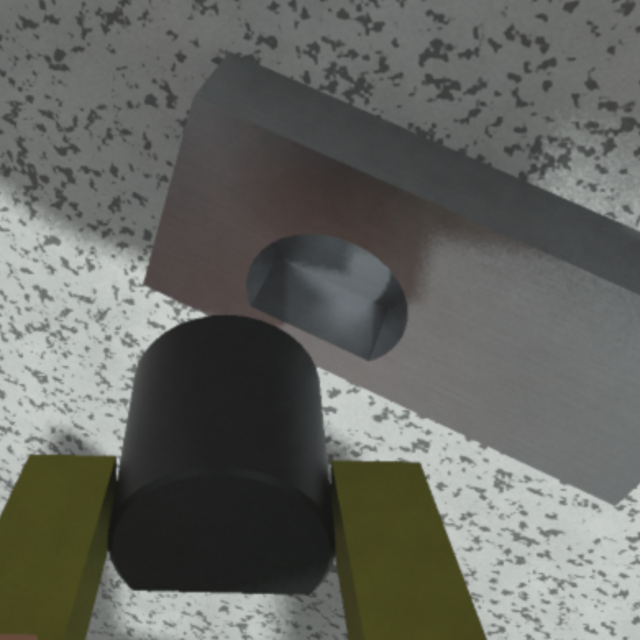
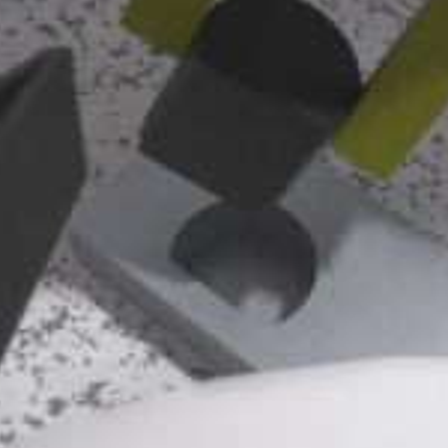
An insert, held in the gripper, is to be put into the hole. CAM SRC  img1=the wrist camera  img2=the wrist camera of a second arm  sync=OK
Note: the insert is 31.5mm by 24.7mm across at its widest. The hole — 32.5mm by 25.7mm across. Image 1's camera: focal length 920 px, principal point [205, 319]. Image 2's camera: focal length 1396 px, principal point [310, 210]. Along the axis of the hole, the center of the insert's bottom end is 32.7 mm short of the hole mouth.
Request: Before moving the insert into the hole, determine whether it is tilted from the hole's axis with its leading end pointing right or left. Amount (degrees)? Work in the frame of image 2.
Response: 21° left
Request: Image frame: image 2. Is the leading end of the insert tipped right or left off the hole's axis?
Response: Left
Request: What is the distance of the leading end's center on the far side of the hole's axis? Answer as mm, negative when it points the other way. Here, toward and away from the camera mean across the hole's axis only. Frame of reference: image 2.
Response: 8
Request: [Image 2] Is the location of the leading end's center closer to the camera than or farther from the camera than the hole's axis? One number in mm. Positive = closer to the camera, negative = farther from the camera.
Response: -8
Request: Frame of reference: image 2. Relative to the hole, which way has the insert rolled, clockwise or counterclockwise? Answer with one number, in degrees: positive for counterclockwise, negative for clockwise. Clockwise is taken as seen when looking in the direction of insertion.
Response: 17
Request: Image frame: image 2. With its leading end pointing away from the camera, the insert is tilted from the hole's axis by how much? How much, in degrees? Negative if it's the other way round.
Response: 1
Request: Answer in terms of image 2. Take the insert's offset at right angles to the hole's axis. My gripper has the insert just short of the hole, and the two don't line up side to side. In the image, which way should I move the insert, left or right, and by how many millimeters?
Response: Right, 5 mm
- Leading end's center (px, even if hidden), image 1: [226, 388]
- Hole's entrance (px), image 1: [324, 302]
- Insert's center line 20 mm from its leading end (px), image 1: [223, 472]
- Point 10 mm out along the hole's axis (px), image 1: [310, 335]
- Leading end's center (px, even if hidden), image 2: [215, 154]
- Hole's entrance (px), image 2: [243, 263]
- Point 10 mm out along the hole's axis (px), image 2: [243, 242]
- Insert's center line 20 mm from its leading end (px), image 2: [250, 104]
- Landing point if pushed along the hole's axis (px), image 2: [218, 230]
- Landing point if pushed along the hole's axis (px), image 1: [285, 273]
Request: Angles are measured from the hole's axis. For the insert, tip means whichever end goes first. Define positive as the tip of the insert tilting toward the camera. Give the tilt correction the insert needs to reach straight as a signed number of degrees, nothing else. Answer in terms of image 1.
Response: 13
